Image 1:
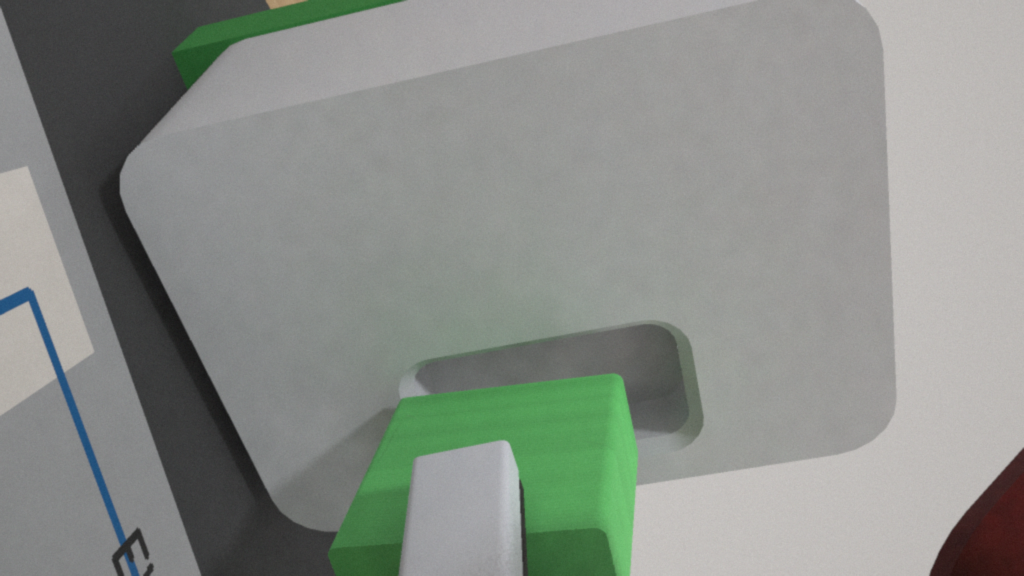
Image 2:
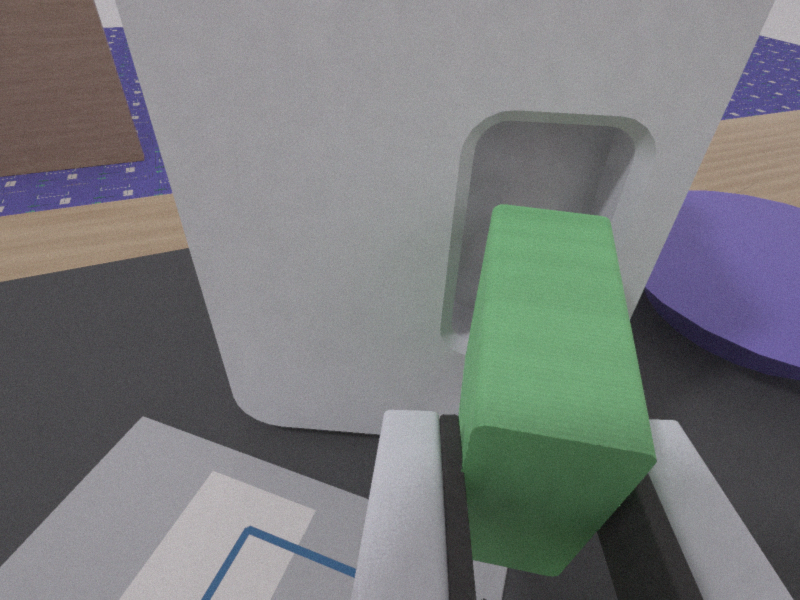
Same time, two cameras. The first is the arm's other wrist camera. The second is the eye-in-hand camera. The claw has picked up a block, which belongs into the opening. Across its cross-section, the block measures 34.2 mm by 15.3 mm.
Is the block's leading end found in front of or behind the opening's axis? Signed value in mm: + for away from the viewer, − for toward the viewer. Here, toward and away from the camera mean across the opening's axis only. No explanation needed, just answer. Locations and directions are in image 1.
+1.0
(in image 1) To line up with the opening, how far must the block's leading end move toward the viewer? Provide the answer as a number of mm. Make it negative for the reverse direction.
+1.0
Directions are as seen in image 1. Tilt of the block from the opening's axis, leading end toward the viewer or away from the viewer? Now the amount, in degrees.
away, 5°
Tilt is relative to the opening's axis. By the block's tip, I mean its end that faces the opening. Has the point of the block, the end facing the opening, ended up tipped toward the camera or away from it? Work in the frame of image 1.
Away from it
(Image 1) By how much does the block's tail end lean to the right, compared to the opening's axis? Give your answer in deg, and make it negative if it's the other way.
-7
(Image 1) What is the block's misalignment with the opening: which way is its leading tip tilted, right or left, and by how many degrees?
Right, 7 degrees
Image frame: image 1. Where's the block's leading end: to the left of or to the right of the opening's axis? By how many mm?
left, 5.2 mm
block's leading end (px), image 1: (517, 428)
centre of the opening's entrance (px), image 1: (552, 407)
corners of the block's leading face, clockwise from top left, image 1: (396, 398), (621, 372), (639, 459), (423, 479)
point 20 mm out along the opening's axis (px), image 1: (552, 500)
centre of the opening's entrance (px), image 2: (531, 259)
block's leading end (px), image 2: (526, 301)
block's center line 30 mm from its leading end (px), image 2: (524, 489)
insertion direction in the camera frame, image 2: [0.07, -0.64, 0.77]
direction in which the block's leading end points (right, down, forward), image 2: [0.19, -0.70, 0.69]
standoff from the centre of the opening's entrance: 4.0 mm
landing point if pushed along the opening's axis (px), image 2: (522, 285)
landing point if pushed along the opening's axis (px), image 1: (518, 411)
